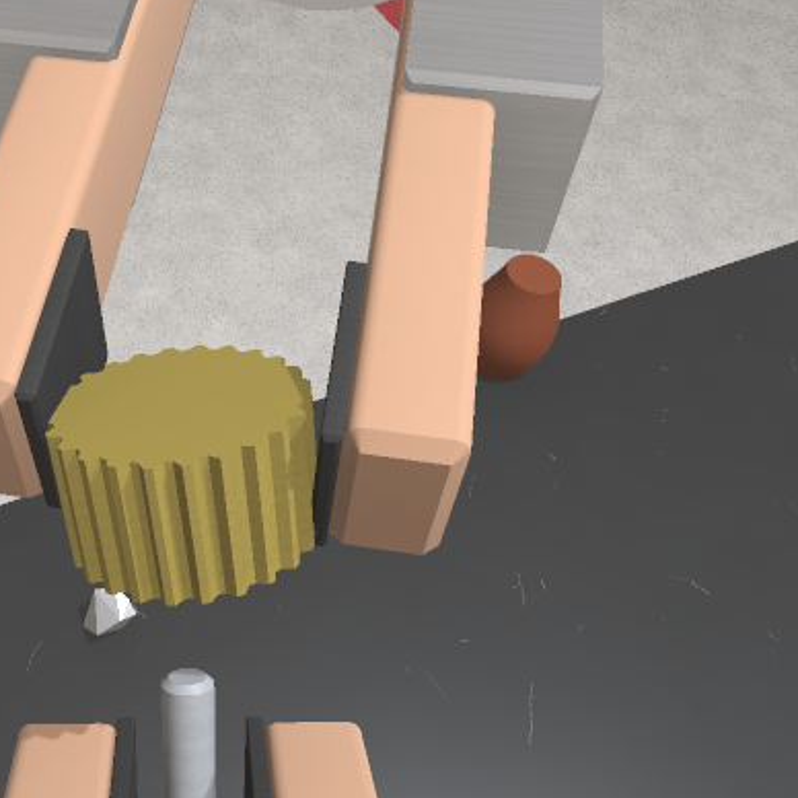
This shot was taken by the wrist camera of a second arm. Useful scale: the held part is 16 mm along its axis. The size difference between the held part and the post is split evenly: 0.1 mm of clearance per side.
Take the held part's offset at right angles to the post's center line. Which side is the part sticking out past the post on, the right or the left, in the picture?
right
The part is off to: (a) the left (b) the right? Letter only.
b
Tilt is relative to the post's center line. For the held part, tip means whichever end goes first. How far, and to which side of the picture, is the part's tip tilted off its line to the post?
6° to the right
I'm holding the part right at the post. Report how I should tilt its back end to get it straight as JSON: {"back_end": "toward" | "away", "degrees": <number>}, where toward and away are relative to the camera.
{"back_end": "away", "degrees": 15}
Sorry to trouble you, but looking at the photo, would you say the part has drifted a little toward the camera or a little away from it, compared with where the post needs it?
toward
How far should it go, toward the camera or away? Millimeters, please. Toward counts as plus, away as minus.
-3.8 mm
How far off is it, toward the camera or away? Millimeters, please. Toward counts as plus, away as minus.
+3.8 mm
